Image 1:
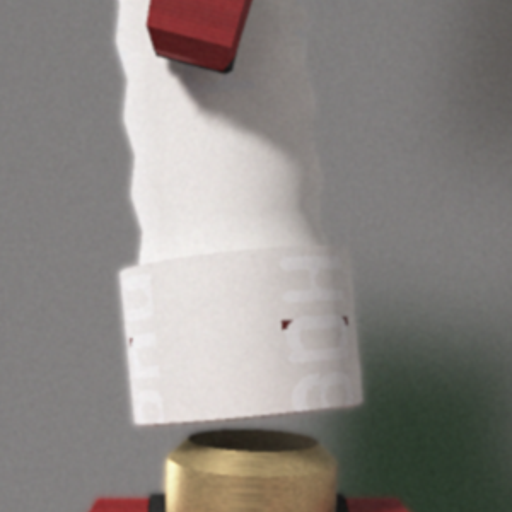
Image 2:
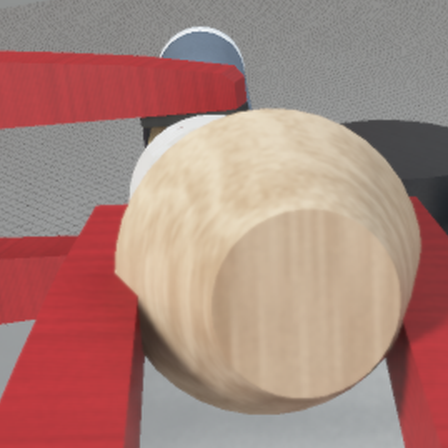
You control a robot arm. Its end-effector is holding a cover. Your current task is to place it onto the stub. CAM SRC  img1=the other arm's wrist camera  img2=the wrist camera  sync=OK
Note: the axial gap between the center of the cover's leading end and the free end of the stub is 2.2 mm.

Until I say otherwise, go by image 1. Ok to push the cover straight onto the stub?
No. Tilt the cover's rear end 7.4° right and 7.0° closer to the camera, pivoting on its leading end. Move the cover 1 mm right and 2 mm closer to the camera. Then guide it straight on.
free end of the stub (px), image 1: (252, 439)
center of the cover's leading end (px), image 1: (248, 414)
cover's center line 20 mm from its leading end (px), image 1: (230, 223)
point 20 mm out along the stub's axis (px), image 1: (259, 243)
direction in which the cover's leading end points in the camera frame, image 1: [0.10, 0.99, 0.04]
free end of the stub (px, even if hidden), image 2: (197, 197)
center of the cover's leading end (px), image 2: (212, 196)
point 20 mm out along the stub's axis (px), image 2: (196, 238)
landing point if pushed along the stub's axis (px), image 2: (211, 192)
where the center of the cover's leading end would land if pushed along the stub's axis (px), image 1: (248, 435)
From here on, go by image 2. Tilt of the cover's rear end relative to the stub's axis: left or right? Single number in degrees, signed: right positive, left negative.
6.4
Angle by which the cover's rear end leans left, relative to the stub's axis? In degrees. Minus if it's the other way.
-6.4
